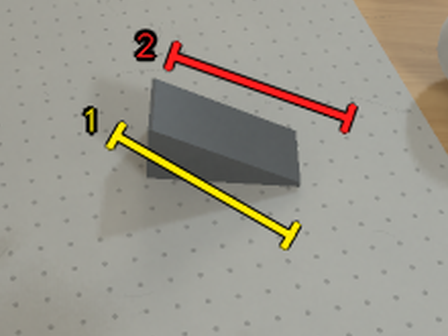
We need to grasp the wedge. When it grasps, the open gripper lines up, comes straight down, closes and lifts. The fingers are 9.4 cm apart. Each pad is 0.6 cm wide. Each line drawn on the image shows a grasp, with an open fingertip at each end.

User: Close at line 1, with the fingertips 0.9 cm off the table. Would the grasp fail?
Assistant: Yes.
